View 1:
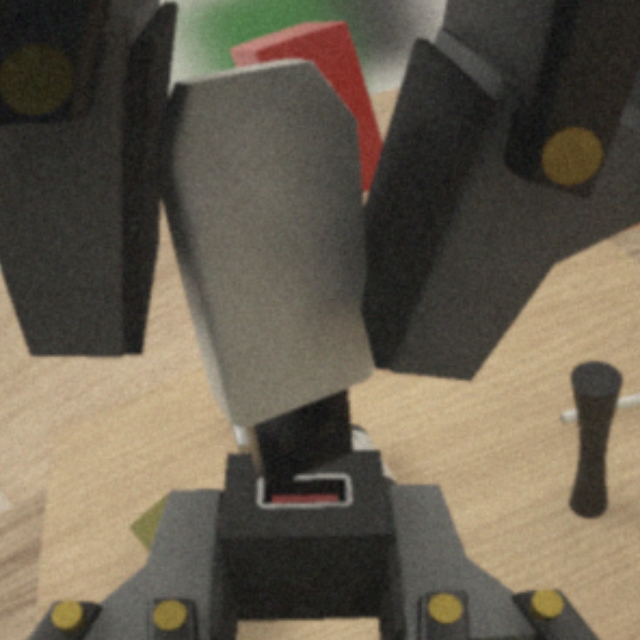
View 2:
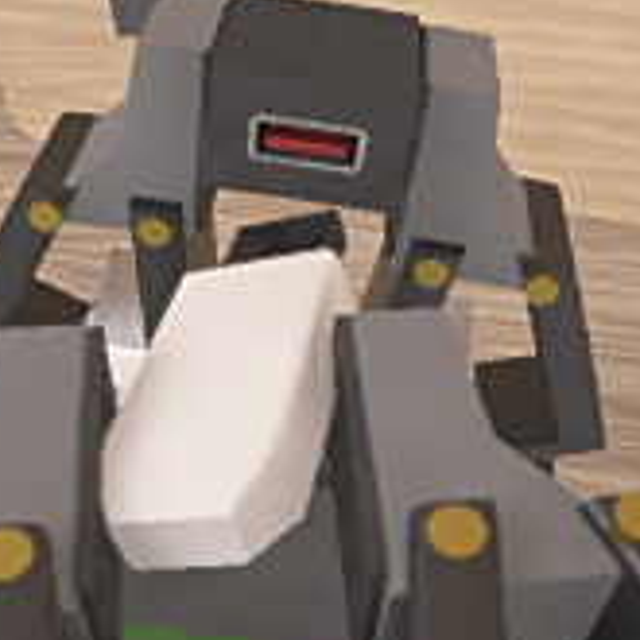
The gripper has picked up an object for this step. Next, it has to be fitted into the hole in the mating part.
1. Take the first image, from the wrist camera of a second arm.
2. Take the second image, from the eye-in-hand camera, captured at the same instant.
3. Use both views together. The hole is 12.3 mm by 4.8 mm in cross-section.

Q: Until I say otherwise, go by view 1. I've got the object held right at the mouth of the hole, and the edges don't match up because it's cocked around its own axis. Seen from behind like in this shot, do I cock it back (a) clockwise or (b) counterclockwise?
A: a
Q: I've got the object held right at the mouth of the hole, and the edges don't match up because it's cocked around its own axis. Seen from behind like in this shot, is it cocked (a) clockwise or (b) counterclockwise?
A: b
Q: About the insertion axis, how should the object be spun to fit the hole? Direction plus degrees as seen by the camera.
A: CW 25°
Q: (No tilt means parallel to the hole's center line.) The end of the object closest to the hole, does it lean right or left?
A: It leans right.
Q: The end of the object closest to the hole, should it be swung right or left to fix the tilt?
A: It should be swung left.
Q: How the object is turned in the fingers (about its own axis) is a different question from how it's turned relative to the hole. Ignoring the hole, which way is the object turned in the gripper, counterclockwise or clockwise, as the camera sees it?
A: It's turned counterclockwise in the gripper.
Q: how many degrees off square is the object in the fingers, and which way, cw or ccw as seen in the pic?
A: 19° ccw
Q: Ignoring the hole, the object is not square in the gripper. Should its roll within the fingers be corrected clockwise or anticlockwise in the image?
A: Clockwise
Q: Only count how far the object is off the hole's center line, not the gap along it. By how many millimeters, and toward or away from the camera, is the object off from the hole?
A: 5 mm toward the camera.
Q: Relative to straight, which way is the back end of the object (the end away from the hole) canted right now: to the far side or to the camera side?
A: Far side
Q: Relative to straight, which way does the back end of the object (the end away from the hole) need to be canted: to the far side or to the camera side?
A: Camera side
